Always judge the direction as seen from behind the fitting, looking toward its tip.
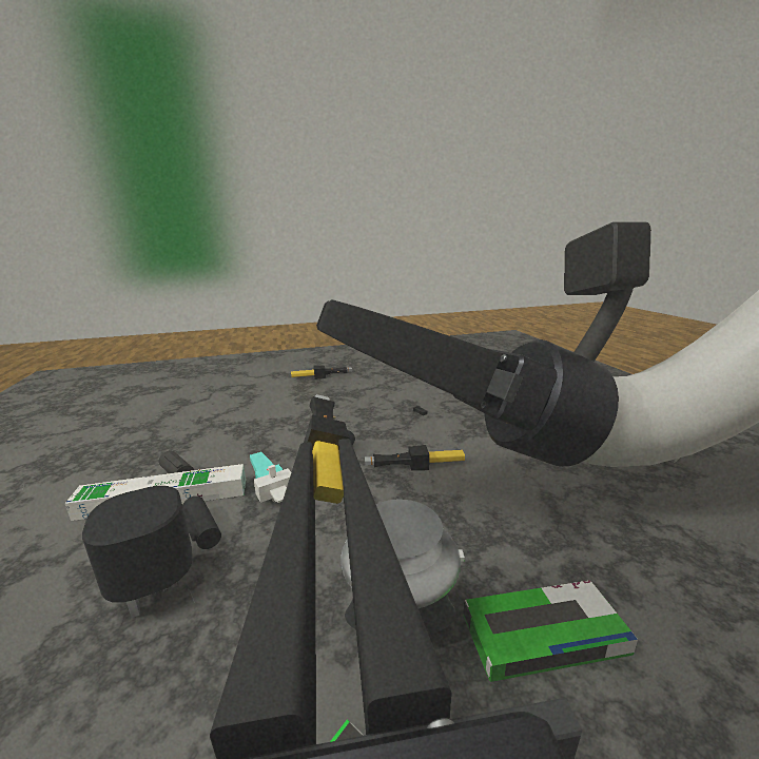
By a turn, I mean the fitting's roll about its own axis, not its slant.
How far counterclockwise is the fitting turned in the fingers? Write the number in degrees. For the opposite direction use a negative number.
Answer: -20
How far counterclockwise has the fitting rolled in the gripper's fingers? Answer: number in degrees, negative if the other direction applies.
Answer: -20
